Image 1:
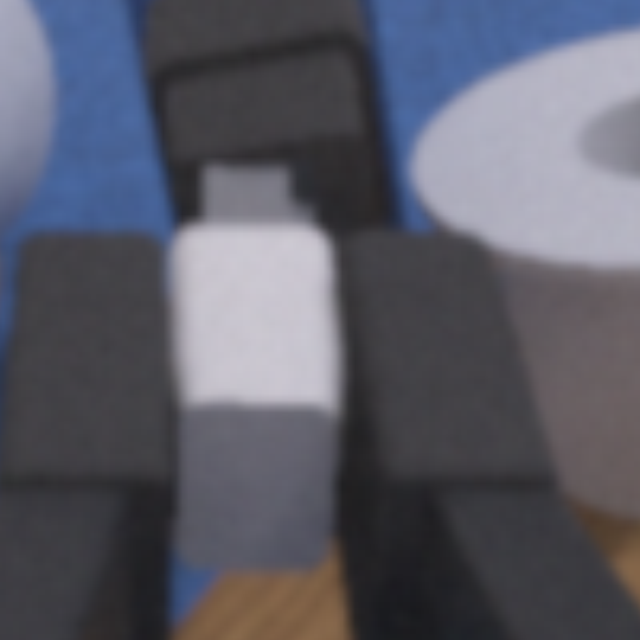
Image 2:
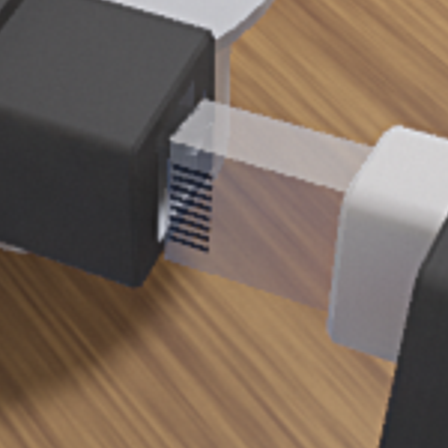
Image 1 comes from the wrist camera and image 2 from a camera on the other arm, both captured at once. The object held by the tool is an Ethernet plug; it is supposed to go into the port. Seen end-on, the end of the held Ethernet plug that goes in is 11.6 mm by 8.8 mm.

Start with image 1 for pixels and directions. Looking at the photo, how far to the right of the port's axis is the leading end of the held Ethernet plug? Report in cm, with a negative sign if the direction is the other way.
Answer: -0.30
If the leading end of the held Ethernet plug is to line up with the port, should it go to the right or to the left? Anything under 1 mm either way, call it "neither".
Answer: Right
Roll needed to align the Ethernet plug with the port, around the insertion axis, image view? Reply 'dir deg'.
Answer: ccw 12
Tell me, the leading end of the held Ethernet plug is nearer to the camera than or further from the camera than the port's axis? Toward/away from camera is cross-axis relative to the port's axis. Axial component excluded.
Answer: Nearer
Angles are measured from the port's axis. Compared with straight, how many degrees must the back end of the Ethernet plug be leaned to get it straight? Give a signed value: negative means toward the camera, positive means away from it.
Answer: +2°
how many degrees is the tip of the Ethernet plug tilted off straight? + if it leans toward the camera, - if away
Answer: -2°
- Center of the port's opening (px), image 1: (280, 232)
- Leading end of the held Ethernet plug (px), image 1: (244, 232)
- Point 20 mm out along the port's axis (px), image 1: (294, 352)
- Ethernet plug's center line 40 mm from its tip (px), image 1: (255, 488)
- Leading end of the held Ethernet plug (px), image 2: (182, 178)
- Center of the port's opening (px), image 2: (177, 161)
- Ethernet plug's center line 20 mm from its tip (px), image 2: (420, 251)
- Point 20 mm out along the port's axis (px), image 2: (409, 235)
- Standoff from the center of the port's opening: 0.18 cm
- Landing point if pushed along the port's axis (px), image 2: (162, 172)
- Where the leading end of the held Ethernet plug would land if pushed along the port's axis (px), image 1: (243, 222)
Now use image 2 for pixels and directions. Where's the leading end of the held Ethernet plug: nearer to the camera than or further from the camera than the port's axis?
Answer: Nearer
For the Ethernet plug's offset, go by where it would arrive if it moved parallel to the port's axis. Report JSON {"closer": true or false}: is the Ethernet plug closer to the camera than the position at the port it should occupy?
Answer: {"closer": true}
